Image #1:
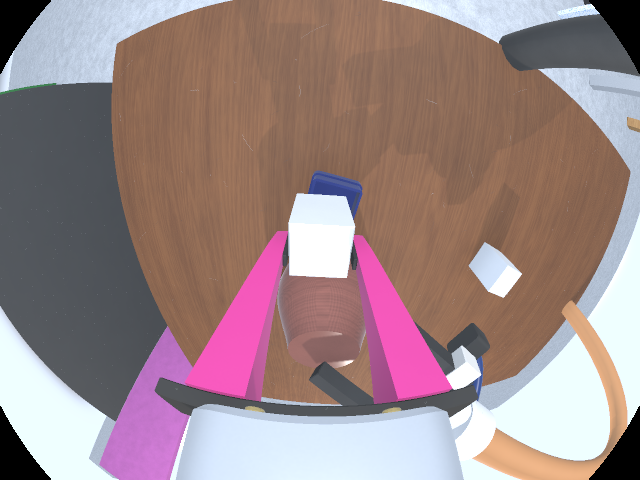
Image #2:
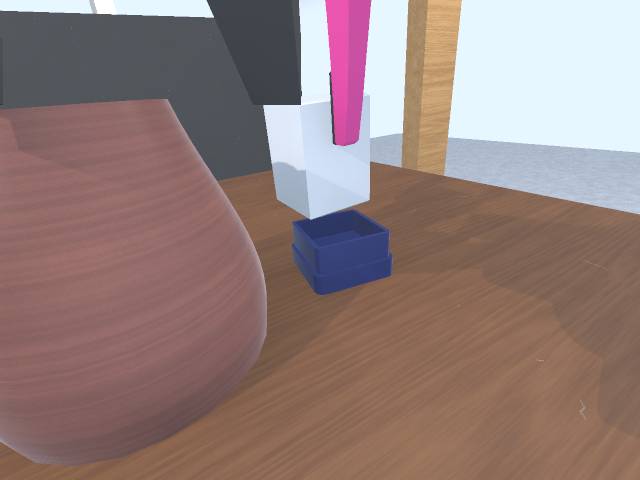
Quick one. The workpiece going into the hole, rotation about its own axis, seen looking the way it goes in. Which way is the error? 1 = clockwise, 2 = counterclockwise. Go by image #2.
2

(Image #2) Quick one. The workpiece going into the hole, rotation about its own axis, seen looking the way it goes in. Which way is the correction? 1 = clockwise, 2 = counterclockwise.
1

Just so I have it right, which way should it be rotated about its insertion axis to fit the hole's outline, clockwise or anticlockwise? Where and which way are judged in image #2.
Clockwise

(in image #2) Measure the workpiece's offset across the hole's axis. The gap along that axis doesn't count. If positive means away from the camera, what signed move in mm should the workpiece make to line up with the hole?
-6 mm

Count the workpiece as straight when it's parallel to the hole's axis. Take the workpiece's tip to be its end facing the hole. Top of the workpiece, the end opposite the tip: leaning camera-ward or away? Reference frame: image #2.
Camera-ward

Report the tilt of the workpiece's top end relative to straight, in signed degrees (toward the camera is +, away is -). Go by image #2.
+3°

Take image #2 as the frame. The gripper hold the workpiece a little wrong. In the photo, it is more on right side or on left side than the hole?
Left side

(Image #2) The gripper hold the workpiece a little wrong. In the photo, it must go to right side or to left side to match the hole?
Right side

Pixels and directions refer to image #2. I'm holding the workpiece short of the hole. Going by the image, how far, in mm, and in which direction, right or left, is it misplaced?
8 mm, left
